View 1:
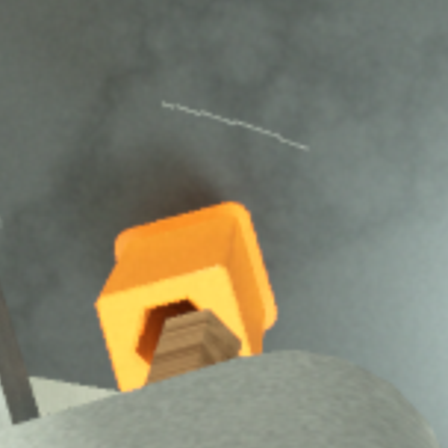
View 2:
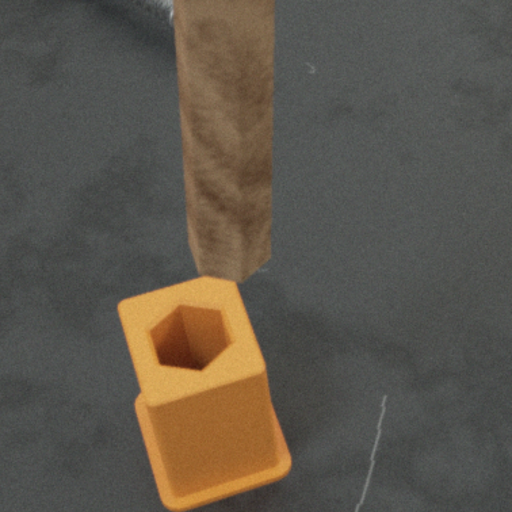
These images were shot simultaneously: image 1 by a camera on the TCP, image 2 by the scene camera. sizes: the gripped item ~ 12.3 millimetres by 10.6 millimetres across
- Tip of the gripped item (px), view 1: [198, 351]
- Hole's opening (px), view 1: [176, 342]
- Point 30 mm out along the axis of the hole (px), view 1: [152, 423]
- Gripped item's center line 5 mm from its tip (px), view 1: [196, 362]
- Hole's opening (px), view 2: [189, 334]
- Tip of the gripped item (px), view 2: [229, 252]
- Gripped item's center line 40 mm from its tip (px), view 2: [224, 57]
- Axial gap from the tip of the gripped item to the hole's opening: 29 mm
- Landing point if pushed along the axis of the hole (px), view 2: [248, 362]
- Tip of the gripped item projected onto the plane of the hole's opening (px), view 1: [215, 283]
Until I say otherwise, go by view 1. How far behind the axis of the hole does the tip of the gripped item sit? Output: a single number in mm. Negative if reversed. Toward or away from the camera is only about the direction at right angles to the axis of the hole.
-11
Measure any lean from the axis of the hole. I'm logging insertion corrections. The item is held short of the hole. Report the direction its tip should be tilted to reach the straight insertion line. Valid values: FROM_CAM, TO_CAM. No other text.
TO_CAM
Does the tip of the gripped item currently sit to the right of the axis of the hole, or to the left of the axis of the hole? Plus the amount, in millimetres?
Right, 3 mm
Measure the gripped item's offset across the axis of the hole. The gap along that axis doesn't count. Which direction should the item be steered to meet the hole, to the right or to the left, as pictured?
It should be steered to the left.
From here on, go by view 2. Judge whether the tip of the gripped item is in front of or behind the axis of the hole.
In front
